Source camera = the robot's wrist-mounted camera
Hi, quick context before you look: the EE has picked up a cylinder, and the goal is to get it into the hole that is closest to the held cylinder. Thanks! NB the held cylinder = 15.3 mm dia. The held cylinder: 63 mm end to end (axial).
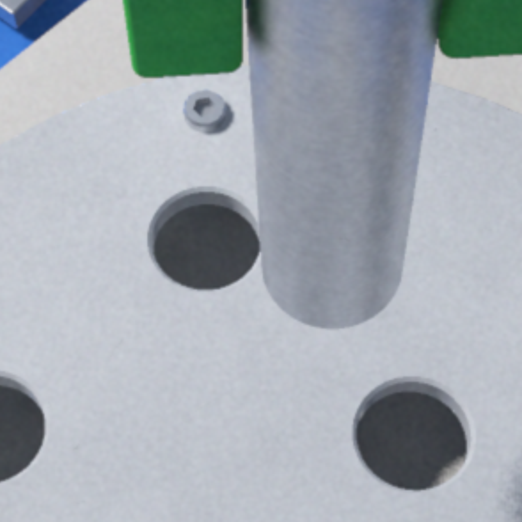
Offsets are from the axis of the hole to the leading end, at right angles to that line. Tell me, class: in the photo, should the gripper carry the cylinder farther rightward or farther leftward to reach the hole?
It should carry it farther rightward.
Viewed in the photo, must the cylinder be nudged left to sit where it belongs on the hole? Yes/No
No
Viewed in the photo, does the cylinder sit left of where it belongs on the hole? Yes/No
Yes
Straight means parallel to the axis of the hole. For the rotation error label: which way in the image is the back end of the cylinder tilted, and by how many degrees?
Left, 2°
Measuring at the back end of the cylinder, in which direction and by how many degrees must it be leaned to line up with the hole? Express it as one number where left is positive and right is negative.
-2°
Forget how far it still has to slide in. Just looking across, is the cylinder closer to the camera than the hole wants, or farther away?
farther away
